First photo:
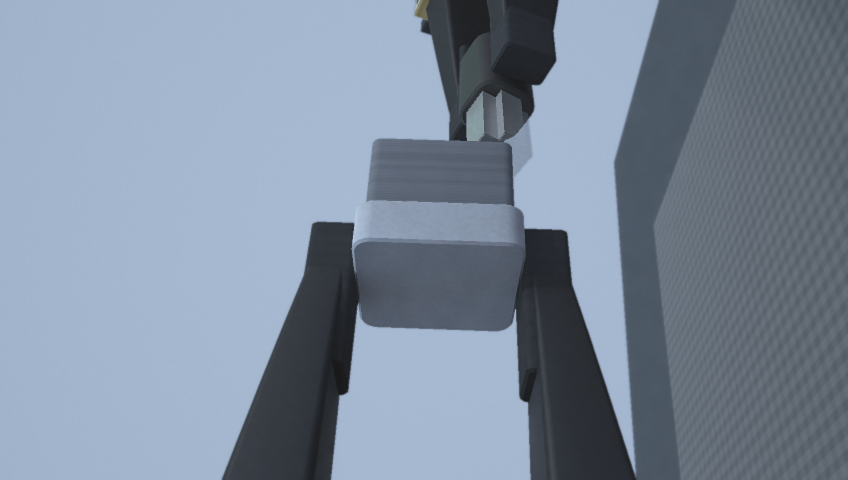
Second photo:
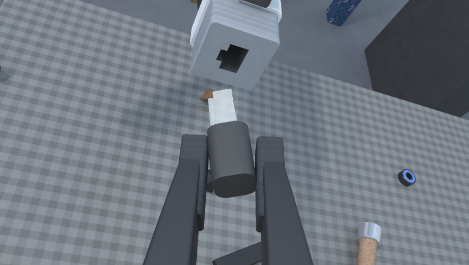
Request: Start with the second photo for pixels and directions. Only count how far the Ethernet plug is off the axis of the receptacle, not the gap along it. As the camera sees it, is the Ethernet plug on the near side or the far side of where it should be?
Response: the far side
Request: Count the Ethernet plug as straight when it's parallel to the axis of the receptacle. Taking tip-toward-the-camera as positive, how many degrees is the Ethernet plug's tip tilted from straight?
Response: 2 degrees
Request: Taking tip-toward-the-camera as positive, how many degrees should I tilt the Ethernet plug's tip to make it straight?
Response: -2 degrees
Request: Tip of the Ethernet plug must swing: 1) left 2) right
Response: 2
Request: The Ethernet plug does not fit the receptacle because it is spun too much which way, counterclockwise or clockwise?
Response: counterclockwise
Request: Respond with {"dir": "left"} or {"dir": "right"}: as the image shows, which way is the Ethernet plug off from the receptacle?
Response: {"dir": "left"}
